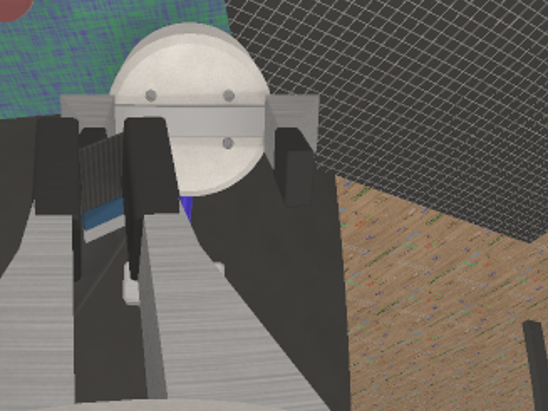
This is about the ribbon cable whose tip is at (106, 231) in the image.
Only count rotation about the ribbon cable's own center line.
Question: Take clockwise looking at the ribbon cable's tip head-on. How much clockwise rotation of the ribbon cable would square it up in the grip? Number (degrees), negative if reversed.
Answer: -28
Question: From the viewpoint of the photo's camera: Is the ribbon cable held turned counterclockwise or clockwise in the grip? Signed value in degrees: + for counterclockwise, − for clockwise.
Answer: 28
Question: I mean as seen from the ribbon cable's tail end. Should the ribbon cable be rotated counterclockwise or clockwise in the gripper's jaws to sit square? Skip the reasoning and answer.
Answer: clockwise
